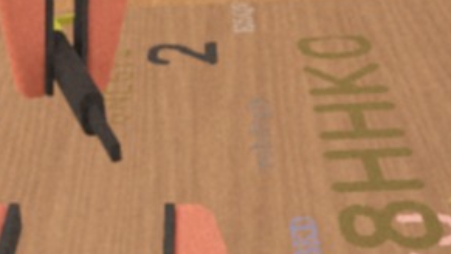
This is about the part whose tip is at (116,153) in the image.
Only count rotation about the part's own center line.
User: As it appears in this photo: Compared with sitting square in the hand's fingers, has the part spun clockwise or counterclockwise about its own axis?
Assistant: Counterclockwise
